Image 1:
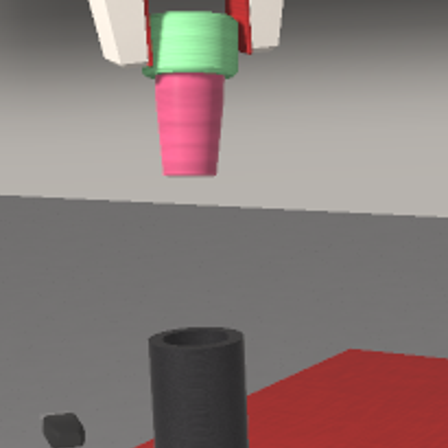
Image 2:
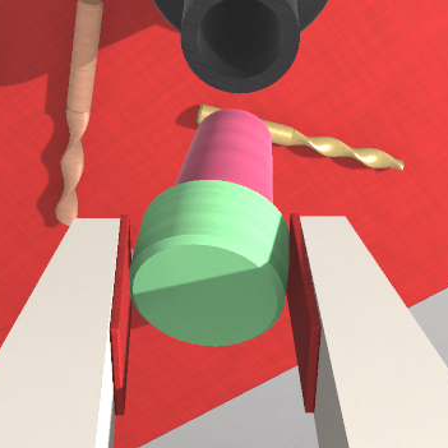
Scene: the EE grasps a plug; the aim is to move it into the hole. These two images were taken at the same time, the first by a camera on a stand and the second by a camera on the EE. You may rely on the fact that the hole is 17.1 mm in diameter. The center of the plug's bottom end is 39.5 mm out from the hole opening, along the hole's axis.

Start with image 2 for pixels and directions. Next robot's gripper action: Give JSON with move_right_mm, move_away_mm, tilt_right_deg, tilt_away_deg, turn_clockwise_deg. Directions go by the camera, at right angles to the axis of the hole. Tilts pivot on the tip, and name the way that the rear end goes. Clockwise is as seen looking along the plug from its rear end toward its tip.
{"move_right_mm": 0.9, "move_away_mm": -0.7, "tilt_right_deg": 6, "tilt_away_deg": -8, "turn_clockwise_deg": 0}
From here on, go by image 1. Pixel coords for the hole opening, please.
[196, 337]
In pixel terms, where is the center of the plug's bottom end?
[189, 175]
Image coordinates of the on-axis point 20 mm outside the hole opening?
[191, 257]
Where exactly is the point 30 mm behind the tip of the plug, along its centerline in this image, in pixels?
[189, 47]
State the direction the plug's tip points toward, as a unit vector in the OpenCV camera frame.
[0.00, 0.99, 0.11]
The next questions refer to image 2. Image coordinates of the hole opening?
[240, 38]
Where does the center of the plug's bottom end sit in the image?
[233, 140]
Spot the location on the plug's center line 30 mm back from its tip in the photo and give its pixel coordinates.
[210, 264]
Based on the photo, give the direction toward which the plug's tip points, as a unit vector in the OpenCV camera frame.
[0.13, -0.72, 0.68]
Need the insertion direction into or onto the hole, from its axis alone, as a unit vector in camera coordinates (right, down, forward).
[0.03, -0.62, 0.78]
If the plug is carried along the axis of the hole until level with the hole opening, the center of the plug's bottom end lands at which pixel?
[235, 42]
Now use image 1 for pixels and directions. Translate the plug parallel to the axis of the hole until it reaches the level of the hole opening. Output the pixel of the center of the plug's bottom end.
[198, 336]
